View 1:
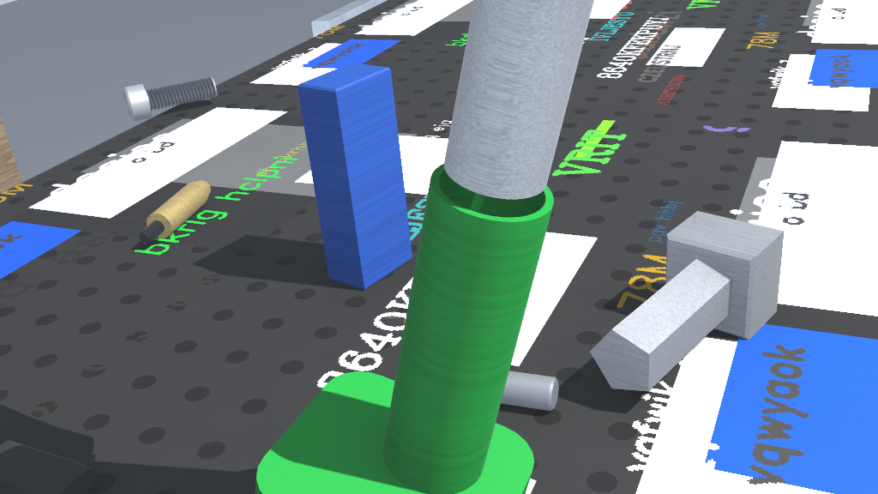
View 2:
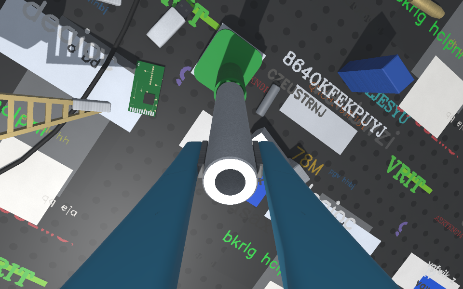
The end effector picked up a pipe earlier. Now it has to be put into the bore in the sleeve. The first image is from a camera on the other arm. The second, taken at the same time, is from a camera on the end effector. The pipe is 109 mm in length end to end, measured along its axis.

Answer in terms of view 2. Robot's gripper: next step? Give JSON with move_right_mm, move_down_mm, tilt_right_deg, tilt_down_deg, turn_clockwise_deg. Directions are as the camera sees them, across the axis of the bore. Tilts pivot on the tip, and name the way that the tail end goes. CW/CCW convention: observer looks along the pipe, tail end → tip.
{"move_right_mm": 0.1, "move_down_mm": 0.1, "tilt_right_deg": 0, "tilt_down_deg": 0, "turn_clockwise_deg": 0}
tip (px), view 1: (495, 172)
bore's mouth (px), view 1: (492, 188)
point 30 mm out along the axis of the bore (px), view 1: (528, 23)
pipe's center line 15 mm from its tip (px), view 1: (513, 92)
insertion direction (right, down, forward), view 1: [-0.16, 0.83, 0.54]
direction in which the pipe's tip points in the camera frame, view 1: [-0.16, 0.83, 0.54]
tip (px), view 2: (230, 95)
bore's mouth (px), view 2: (230, 94)
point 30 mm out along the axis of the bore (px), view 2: (230, 107)
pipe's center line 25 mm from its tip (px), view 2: (230, 106)
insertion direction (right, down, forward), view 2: [0.00, -0.40, 0.92]
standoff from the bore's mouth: 3.3 mm
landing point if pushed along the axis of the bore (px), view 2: (230, 94)
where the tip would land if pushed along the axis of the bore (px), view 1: (491, 188)
